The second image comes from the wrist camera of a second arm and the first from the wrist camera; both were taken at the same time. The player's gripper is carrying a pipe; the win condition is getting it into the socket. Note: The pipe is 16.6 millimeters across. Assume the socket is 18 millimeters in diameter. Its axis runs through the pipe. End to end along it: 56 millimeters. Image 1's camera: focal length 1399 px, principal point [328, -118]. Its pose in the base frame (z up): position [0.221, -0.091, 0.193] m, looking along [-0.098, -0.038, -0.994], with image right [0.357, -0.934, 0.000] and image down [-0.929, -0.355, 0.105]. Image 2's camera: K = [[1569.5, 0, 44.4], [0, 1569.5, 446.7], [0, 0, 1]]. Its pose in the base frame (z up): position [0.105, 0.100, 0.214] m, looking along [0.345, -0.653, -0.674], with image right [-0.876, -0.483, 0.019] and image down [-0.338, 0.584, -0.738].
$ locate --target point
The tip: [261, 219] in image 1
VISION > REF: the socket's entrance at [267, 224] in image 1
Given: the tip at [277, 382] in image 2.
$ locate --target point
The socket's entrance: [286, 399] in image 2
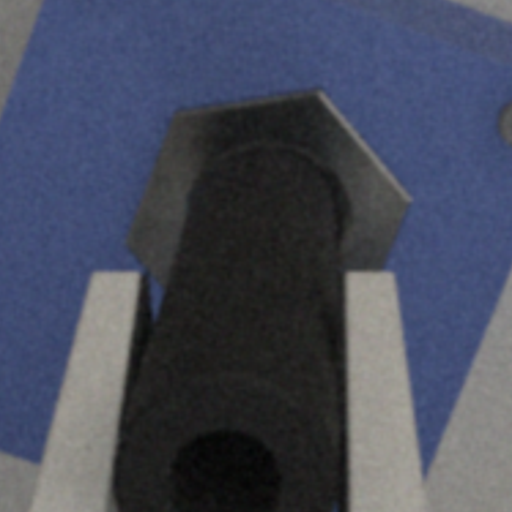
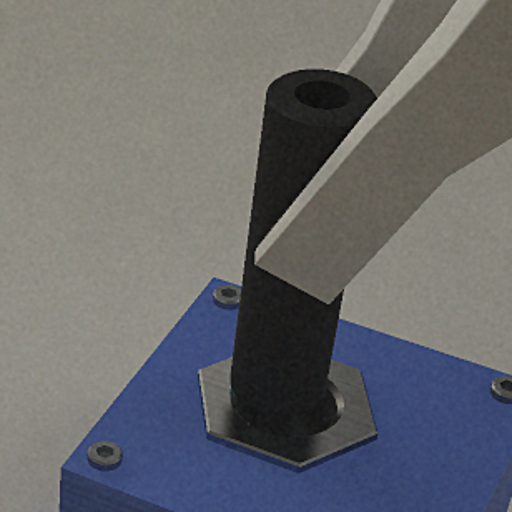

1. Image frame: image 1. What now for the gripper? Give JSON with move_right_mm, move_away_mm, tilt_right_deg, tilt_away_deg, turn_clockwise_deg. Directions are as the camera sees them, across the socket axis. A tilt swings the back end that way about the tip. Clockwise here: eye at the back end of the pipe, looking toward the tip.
{"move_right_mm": 0.8, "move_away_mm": 1.9, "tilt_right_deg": 0, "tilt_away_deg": 0, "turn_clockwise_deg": 0}
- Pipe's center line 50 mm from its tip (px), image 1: [230, 441]
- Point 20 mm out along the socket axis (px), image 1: [259, 292]
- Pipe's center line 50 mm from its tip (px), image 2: [316, 131]
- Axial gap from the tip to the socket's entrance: 3.9 mm
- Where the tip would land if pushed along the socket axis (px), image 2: [275, 400]
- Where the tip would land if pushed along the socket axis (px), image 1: [263, 207]
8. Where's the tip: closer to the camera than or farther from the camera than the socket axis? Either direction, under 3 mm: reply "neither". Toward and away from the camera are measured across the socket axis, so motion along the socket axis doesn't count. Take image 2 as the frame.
neither
